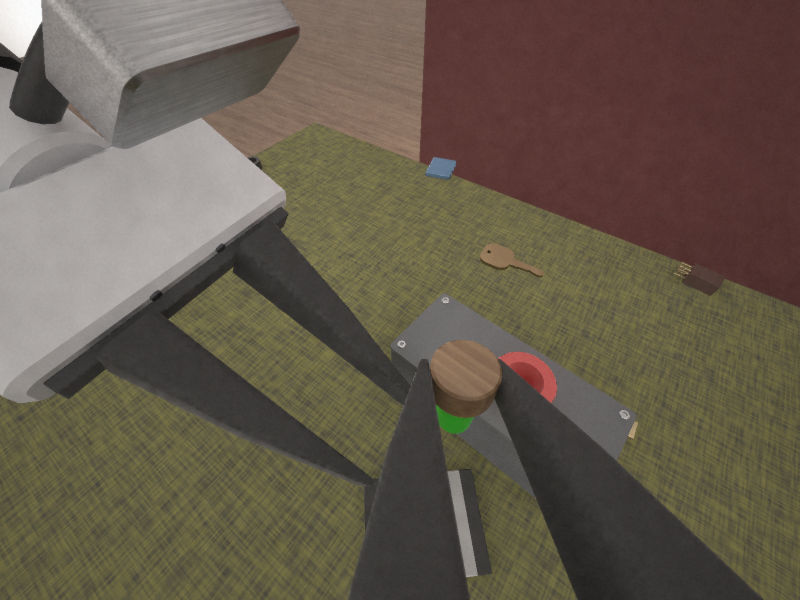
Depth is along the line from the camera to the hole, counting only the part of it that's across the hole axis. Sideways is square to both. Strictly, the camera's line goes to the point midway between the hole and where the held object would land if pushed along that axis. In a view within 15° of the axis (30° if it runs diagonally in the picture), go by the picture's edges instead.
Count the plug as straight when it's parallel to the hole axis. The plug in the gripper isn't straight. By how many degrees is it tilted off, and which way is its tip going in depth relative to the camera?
5°, tip toward the camera
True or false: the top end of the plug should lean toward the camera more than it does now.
True
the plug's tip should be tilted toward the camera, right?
no
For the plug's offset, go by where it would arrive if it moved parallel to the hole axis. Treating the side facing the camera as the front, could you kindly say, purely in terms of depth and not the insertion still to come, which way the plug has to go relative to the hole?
Toward the back
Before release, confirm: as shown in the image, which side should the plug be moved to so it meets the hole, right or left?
Right
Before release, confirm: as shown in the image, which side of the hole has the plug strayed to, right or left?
Left
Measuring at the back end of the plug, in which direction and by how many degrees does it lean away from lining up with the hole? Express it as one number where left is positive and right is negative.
+3°
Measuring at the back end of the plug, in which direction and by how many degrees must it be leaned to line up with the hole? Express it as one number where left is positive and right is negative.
-3°
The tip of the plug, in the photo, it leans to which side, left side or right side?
right
